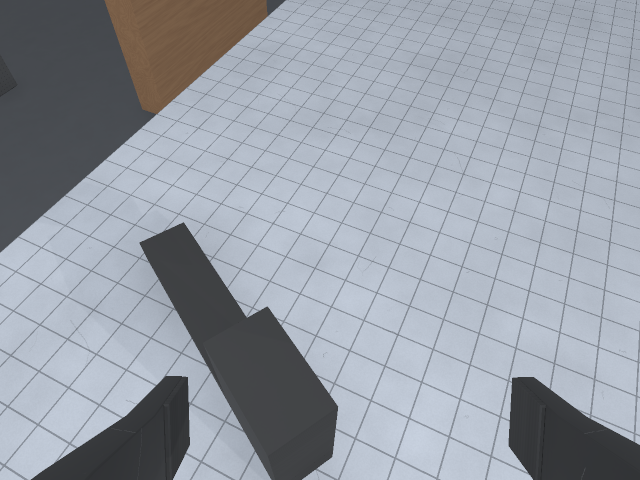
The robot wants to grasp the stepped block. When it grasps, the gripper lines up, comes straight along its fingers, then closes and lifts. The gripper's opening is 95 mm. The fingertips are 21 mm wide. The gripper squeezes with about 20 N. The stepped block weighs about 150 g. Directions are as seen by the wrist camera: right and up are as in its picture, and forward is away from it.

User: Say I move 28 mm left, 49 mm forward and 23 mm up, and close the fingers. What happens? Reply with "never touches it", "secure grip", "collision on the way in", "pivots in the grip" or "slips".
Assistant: slips

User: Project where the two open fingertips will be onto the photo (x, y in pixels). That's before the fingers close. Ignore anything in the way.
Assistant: (153, 308) and (389, 309)

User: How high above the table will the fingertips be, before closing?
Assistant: 79 mm

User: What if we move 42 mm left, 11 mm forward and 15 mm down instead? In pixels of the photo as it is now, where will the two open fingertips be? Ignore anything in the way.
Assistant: (68, 446) and (365, 446)

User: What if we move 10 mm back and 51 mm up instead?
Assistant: (179, 239) and (523, 241)

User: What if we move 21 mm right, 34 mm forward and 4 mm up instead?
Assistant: (271, 366) and (528, 367)
